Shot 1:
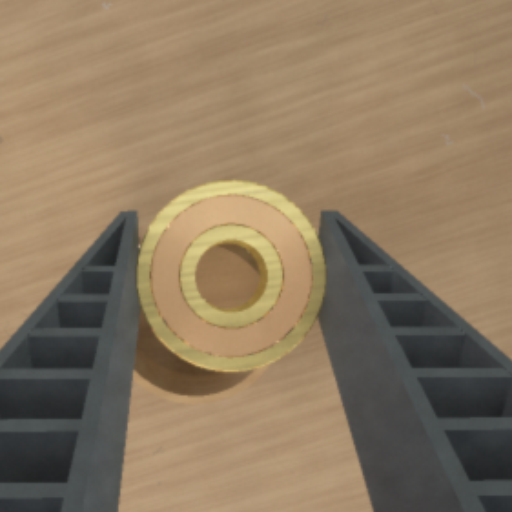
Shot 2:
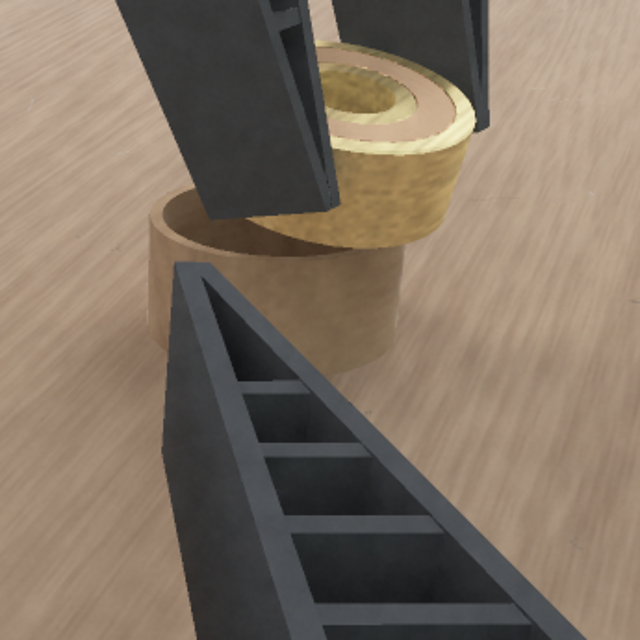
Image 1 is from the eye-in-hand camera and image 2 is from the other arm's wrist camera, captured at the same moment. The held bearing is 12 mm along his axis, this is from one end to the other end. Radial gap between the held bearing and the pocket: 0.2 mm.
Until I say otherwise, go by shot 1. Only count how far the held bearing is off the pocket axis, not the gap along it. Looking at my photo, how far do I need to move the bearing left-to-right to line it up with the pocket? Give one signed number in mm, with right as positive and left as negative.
-5.9 mm

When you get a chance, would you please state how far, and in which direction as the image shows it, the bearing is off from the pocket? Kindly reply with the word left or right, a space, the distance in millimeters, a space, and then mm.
right 5.9 mm

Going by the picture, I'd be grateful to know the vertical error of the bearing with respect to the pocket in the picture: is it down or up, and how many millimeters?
Up, 10.4 mm

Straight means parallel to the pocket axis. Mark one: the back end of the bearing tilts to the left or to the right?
right

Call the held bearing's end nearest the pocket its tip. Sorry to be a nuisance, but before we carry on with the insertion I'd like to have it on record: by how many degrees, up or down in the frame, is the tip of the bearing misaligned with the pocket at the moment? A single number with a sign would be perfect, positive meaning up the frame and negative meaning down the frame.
-12°

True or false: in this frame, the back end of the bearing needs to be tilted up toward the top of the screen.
False
